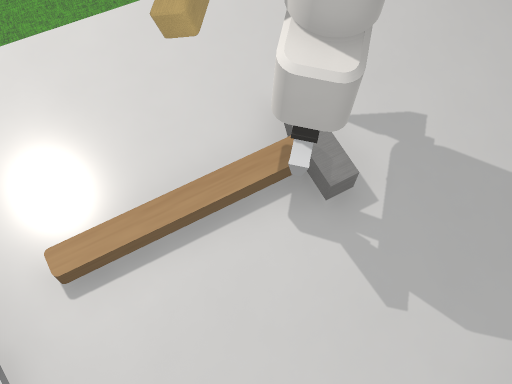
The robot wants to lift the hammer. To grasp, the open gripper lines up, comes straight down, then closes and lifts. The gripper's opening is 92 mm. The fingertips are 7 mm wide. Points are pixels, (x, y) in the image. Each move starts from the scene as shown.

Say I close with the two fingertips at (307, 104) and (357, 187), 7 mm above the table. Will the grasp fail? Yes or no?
Yes

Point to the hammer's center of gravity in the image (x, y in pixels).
(300, 153)

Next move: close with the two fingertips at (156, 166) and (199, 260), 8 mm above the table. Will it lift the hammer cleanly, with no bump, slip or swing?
No
